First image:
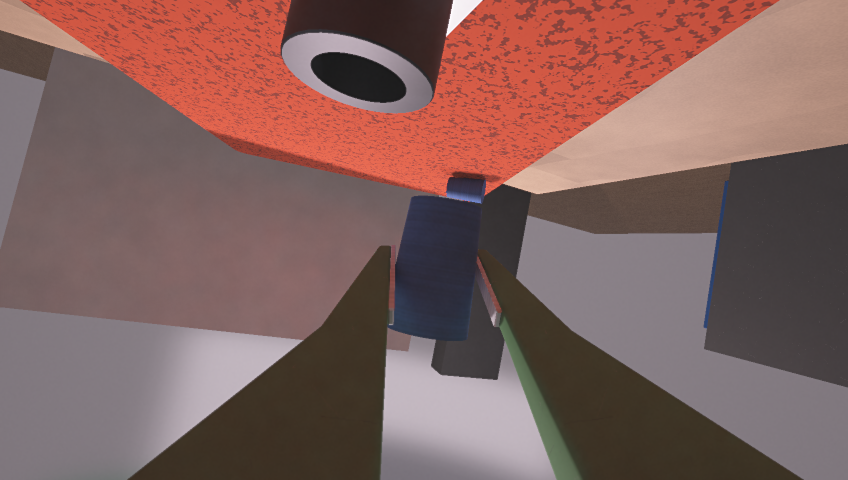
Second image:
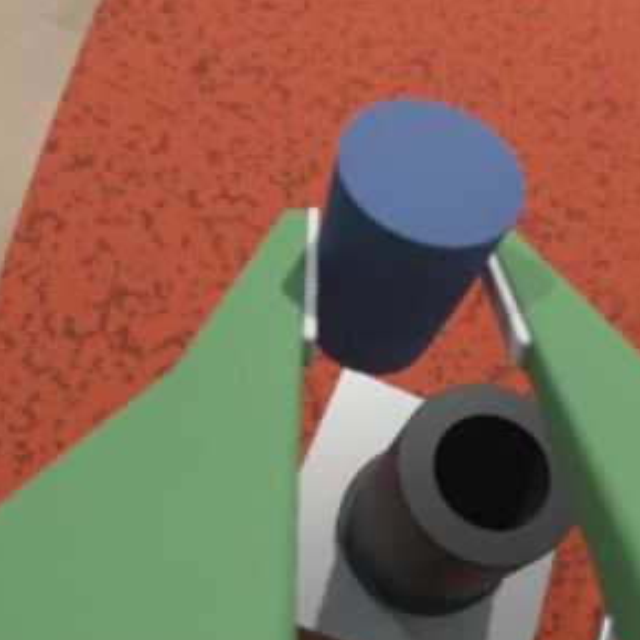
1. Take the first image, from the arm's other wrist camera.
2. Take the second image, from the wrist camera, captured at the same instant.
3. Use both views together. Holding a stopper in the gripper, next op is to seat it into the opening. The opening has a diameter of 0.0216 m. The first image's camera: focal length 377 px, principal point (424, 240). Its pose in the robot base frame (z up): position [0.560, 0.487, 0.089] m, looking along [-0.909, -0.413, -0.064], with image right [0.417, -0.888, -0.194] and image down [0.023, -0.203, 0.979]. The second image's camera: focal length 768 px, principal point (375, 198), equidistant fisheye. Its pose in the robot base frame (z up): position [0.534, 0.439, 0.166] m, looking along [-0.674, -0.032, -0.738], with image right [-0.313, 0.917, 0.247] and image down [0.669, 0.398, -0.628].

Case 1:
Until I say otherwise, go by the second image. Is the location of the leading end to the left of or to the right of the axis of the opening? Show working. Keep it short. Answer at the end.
Leading end at (369, 317), opening at (493, 471)
Gap along the axis ≈ 20.9 mm
Pushed straight in, it lands at (339, 379)
Its miss has a component of 152.9 px left
Scale that way ≈ 5.71 px/mm
Offset = 152.9 / 5.71 = 26.8 mm
So: Left

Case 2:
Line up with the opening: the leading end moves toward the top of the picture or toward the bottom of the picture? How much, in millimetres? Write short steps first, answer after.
Leading end at (369, 317), opening at (493, 471)
Gap along the axis ≈ 20.9 mm
Pushed straight in, it lands at (339, 379)
Its miss has a component of 78.3 px toward the top of the picture
Scale that way ≈ 5.38 px/mm
Offset = 78.3 / 5.38 = 14.6 mm
So: Down, 14.6 mm
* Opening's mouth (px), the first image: (359, 80)
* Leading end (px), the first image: (446, 204)
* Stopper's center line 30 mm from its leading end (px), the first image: (427, 316)
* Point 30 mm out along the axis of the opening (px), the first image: (331, 210)
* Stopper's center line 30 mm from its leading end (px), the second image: (425, 186)
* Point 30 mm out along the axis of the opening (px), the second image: (574, 396)
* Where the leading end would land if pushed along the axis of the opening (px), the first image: (461, 129)
